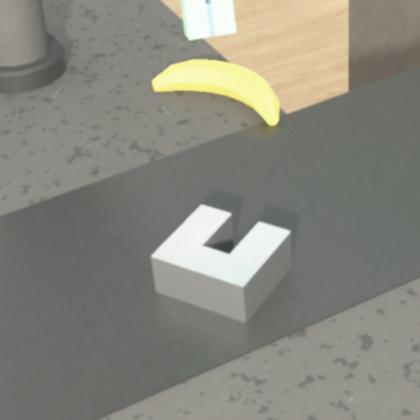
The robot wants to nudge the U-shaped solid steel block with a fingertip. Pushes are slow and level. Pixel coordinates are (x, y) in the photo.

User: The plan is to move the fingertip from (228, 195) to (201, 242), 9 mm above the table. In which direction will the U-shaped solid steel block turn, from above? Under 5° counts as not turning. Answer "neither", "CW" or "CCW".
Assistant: CCW
